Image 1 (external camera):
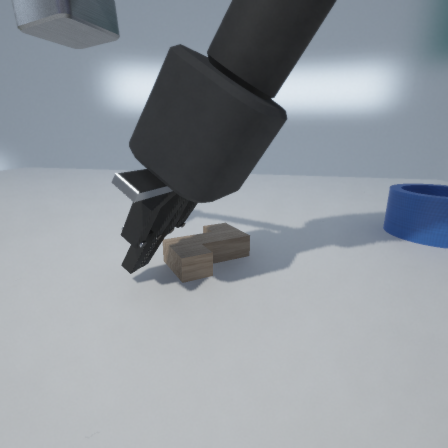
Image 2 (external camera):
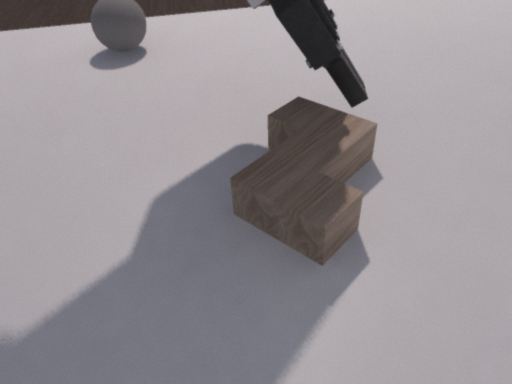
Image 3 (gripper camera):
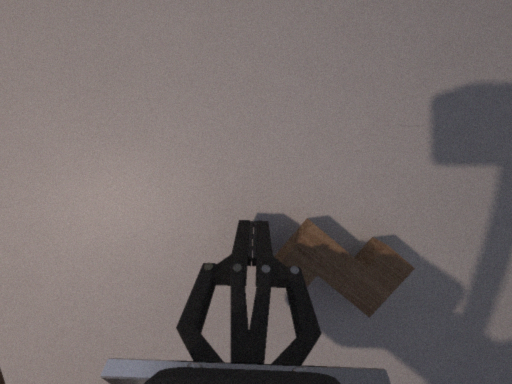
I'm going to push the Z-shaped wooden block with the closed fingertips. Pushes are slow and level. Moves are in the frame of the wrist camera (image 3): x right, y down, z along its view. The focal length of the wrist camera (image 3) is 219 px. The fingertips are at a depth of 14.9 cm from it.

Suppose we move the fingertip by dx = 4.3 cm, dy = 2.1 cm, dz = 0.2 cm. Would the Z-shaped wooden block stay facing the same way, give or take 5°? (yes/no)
yes

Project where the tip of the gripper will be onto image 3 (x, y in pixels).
(315, 255)

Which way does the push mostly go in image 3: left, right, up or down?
right

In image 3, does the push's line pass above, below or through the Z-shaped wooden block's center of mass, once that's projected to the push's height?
Through it
